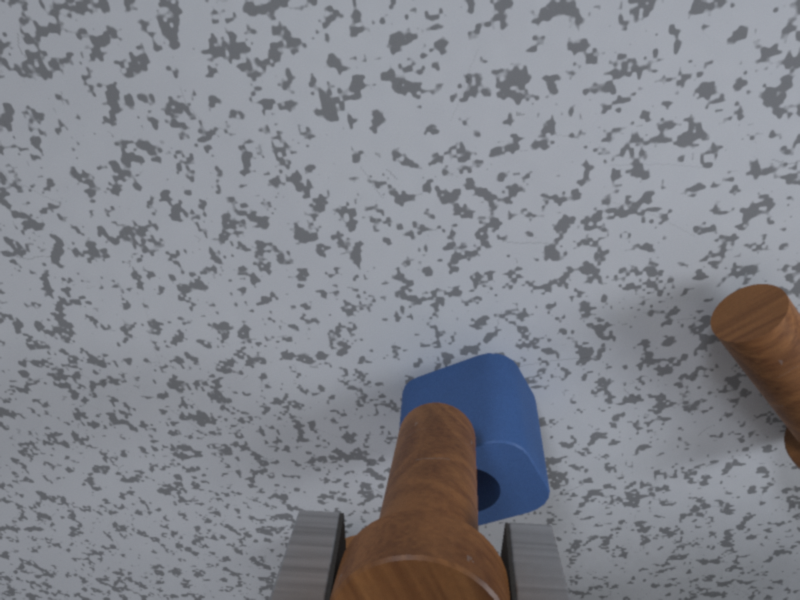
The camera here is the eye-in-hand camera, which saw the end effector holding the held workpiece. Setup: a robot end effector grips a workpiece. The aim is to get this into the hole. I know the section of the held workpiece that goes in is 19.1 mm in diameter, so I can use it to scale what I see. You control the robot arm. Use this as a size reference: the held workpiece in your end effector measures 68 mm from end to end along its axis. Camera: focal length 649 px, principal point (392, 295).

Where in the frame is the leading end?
(436, 438)
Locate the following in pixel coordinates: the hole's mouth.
(465, 490)
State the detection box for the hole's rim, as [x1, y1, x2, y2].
[430, 467, 500, 513]
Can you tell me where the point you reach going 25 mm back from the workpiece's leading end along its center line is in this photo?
(431, 490)
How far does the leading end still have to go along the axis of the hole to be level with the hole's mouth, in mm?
4.7 mm
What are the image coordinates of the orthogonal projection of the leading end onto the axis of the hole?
(465, 505)
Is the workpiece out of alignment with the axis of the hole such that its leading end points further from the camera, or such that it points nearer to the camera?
further
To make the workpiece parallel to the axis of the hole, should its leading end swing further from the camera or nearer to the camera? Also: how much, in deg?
nearer, 21.5 deg
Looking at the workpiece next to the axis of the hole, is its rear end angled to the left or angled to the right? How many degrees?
left, 1.2 deg
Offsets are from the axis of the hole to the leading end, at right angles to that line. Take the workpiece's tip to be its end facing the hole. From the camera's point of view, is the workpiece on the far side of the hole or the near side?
The near side
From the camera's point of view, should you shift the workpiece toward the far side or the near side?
The far side
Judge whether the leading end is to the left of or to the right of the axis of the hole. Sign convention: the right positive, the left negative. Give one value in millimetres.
-7.4
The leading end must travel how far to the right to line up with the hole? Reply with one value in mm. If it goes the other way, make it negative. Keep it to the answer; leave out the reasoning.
7.4
